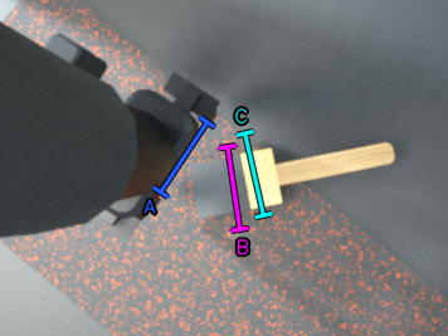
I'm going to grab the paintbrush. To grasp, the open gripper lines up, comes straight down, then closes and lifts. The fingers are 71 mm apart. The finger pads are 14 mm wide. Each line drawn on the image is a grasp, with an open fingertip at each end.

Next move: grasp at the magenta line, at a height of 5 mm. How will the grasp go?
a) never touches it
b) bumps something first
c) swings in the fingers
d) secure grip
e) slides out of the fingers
d
